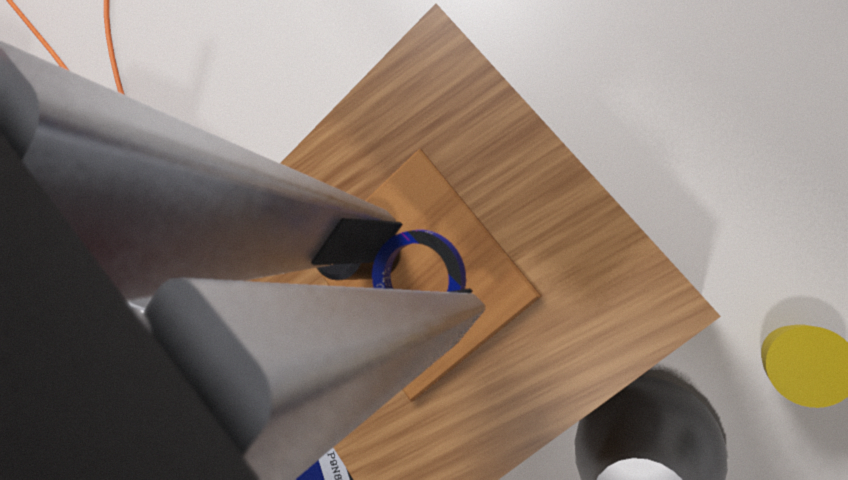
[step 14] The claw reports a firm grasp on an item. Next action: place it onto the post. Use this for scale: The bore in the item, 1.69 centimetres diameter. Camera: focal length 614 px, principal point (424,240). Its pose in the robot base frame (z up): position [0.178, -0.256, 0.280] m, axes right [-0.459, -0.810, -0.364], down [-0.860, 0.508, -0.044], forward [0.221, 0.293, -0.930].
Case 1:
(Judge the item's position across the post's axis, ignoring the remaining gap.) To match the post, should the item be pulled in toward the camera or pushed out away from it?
Pushed out
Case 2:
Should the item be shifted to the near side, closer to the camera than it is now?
No
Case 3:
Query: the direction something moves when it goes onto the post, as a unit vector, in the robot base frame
[0.00, 0.00, -1.00]
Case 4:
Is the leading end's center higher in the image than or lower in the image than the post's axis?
lower
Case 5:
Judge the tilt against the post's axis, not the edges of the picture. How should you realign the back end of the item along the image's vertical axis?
Tilt it up
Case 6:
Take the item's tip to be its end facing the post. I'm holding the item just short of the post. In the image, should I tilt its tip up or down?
Down
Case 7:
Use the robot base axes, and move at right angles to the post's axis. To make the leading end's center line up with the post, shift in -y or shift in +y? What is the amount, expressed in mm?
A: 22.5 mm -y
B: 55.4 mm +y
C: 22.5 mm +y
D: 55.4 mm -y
C
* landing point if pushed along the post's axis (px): (435,276)
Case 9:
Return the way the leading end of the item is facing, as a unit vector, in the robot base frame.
[0.09, -0.07, -0.99]
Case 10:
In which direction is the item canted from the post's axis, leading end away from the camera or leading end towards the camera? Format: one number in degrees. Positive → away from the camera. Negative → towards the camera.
-0.9
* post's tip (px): (334,251)
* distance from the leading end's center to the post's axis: 30.6 mm
